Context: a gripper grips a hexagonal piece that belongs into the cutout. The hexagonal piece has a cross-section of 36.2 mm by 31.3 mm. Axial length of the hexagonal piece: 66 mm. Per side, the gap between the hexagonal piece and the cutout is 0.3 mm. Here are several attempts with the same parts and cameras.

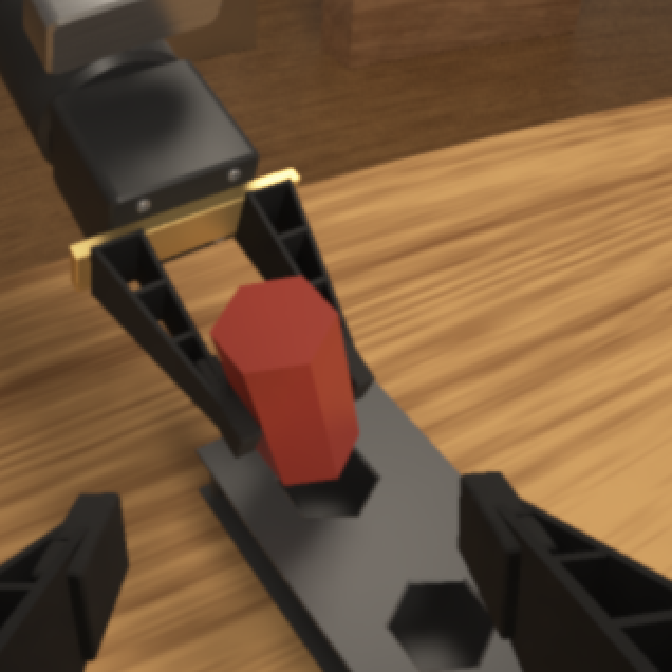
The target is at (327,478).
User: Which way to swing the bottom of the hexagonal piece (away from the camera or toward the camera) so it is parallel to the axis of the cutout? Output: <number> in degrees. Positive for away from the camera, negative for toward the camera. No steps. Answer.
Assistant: -9

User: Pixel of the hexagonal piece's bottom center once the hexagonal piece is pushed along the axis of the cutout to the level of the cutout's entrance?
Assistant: (304,474)

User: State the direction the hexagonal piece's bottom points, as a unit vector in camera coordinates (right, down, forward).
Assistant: [0.20, 0.56, 0.81]

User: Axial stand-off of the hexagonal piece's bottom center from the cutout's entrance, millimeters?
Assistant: 19.7 mm

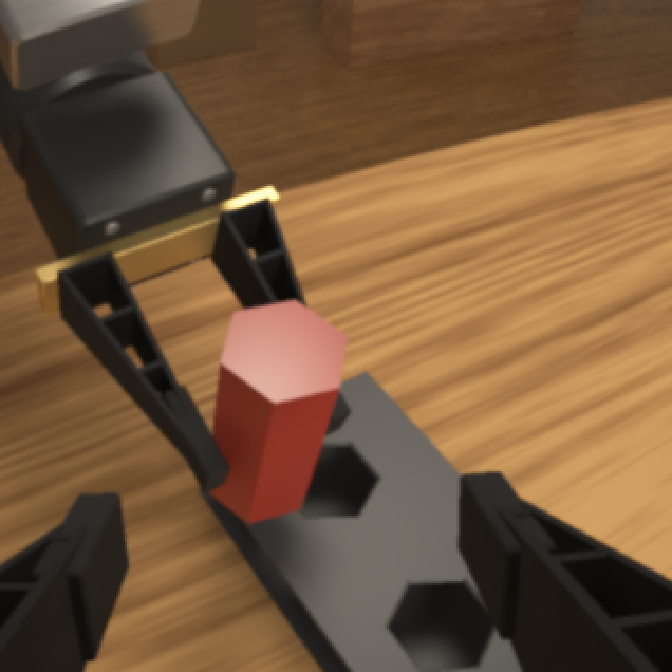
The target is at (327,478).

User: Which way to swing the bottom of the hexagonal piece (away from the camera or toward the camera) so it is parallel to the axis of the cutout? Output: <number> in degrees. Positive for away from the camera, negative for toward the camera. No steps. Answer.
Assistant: -4

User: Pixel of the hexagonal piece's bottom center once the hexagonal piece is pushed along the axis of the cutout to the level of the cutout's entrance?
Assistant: (257,511)

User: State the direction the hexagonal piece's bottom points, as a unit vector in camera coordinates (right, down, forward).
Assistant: [-0.11, 0.60, 0.79]

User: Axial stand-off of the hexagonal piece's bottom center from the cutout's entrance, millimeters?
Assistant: 21.0 mm

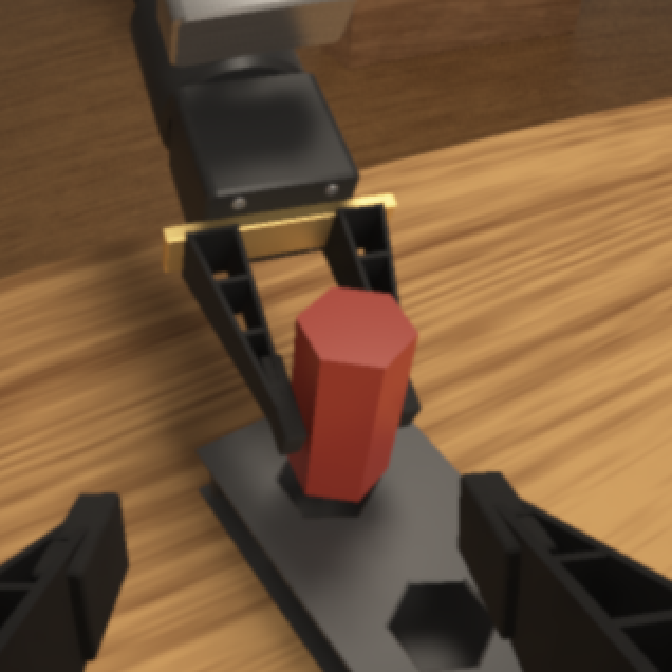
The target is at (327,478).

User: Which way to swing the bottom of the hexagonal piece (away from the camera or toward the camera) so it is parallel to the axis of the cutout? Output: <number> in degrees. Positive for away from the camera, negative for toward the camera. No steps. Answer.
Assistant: 0

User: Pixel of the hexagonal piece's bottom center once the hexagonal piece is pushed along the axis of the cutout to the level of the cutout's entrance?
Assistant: (334,478)

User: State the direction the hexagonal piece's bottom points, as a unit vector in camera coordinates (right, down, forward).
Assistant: [-0.02, 0.67, 0.74]

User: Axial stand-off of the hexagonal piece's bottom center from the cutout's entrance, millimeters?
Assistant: 10.3 mm

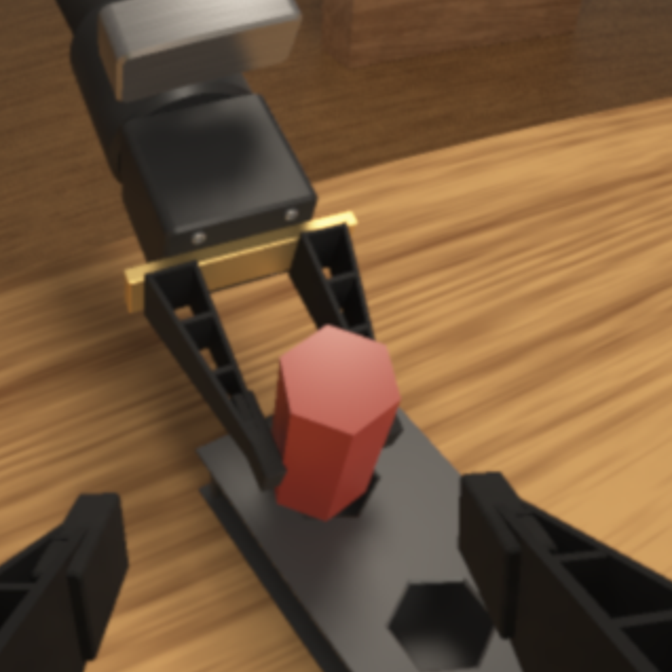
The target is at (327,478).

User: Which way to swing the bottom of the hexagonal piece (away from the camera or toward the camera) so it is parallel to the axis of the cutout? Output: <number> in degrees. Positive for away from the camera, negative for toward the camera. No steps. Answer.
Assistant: -11

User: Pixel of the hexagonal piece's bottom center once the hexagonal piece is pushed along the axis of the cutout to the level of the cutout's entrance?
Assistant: (315,484)

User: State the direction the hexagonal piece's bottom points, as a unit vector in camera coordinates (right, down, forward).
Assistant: [-0.03, 0.51, 0.86]

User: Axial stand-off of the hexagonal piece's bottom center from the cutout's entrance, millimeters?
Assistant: 6.6 mm

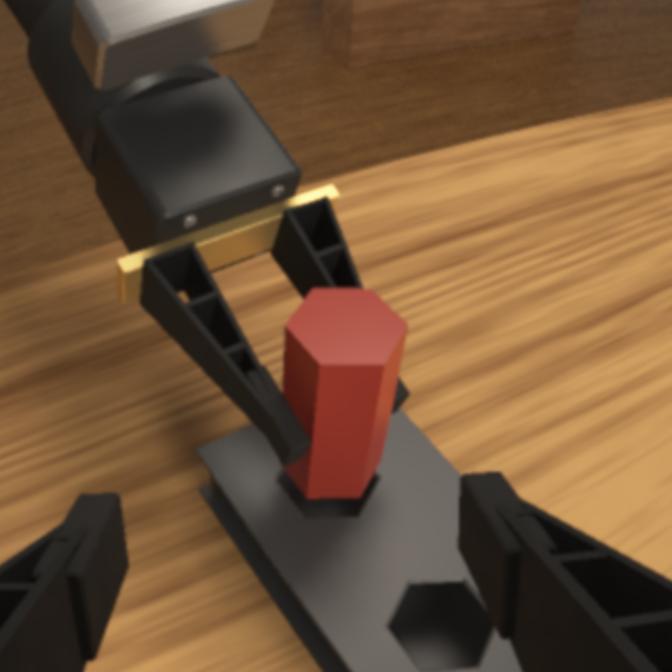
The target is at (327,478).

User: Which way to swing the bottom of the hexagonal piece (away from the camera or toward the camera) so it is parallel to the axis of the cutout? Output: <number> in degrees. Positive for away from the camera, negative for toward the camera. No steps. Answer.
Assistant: 0

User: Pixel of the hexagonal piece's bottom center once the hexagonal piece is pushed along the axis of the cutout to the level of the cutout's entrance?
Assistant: (327,478)

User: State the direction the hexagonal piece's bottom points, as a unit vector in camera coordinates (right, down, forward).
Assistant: [-0.01, 0.67, 0.74]

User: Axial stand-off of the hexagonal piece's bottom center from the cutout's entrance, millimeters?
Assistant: 10.7 mm

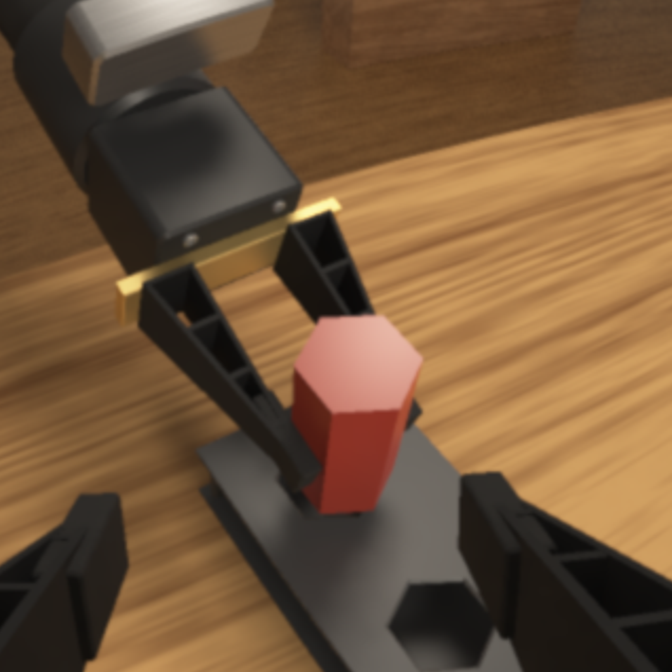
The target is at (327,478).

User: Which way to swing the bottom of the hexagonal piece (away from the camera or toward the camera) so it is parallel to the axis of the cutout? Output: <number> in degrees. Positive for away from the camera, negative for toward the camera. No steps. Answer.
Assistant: -9

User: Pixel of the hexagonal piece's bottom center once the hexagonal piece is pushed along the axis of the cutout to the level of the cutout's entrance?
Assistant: (338,491)

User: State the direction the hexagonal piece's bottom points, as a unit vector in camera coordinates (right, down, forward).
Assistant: [0.02, 0.55, 0.84]

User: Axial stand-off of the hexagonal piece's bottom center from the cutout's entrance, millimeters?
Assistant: 12.8 mm
